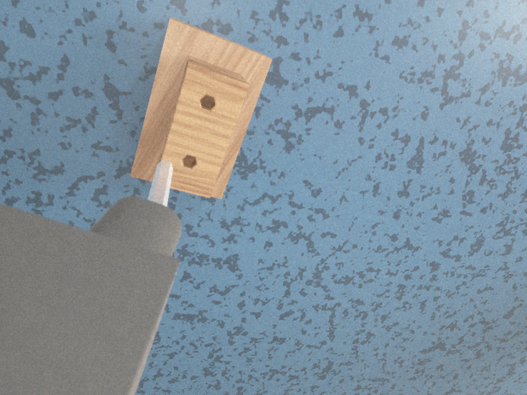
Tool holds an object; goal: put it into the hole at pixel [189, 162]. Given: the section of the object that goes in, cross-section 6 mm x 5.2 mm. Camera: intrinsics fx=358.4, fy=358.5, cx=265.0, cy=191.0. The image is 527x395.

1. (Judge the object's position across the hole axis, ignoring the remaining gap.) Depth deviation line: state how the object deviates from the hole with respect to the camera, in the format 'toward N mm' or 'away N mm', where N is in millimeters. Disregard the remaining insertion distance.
toward 3 mm
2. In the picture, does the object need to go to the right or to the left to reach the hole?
It needs to go to the right.
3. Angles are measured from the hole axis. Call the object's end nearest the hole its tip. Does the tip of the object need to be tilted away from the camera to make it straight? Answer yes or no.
no
